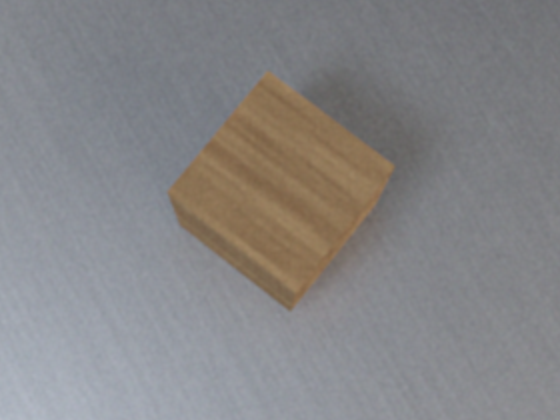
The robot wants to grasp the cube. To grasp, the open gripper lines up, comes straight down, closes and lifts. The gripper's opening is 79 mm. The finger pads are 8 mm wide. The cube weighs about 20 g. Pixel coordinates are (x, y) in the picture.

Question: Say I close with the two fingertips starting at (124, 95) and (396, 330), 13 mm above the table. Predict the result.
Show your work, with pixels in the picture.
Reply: Way in: clear.
The fingers overlap it by 20 mm from their tips.
Width at the pads: 32 mm
Once gripped, the pads press on it head-on.
Weight: about 20 g
Center of mass: (279, 197), 5 mm horizontally from the middle of where it's gripped
The pads can hold that.
Answer: It's held firmly, and lifts cleanly.
